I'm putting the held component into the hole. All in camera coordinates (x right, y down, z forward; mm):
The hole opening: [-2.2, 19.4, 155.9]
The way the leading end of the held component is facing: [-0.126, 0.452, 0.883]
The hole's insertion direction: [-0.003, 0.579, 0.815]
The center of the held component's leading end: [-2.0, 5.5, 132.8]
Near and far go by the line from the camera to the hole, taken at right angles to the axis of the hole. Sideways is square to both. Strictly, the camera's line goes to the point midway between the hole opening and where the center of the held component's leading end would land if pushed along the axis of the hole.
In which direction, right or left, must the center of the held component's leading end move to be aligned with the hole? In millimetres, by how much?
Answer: 0.0 mm
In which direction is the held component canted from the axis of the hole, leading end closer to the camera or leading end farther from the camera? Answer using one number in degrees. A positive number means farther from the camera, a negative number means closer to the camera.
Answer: 8
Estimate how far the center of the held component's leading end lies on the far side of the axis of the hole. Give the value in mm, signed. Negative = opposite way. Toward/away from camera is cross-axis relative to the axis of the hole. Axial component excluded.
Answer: -2.1
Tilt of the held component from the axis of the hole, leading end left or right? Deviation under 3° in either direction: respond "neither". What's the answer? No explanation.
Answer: Left
